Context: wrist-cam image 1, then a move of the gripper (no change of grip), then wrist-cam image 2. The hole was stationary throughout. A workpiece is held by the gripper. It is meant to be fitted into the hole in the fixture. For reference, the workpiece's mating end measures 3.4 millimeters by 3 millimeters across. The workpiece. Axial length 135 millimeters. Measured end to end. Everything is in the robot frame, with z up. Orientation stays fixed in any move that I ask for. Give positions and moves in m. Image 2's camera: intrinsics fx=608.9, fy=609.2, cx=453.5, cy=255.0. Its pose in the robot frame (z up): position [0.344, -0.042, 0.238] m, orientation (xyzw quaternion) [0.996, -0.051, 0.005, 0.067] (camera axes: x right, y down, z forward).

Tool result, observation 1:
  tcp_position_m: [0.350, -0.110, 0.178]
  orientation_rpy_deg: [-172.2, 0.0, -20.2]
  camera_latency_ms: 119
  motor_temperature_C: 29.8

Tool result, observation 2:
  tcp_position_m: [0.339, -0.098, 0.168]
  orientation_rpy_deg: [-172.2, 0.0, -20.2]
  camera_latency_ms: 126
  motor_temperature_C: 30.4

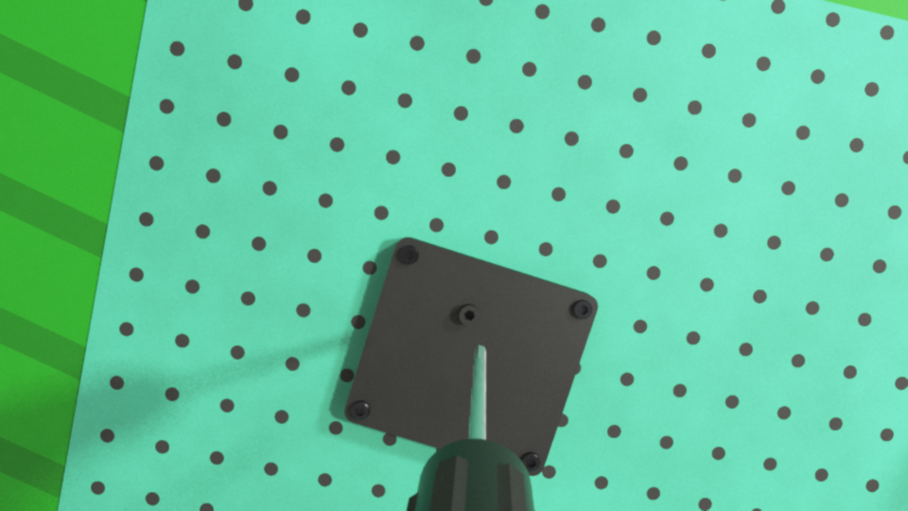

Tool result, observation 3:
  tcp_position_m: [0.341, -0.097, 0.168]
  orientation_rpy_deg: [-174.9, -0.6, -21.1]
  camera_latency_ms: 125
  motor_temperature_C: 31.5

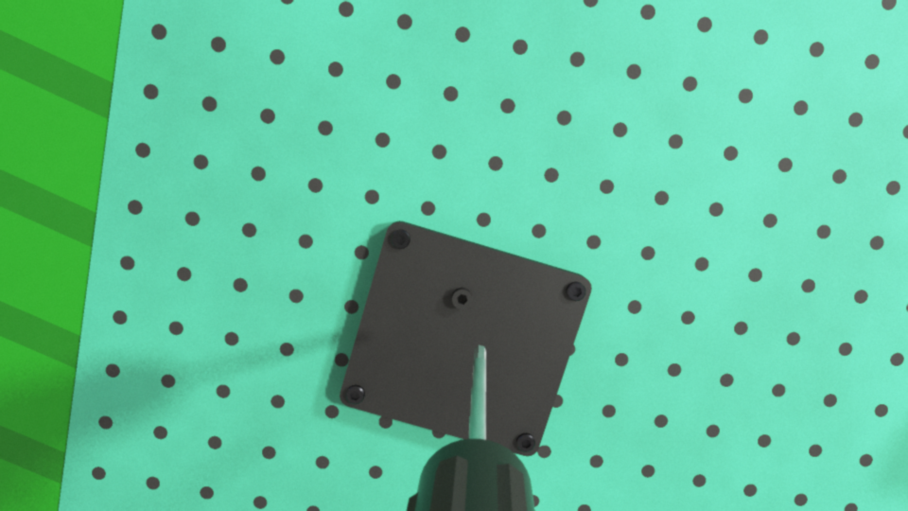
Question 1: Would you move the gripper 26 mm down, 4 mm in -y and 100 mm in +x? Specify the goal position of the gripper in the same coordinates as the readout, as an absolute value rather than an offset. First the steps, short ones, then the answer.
Now at [0.341, -0.097, 0.168]
Move by [0.100, -0.004, -0.026]
x: 0.341 + 0.100 = 0.441
y: -0.097 - 0.004 = -0.101
z: 0.168 - 0.026 = 0.142
Answer: [0.441, -0.101, 0.142]
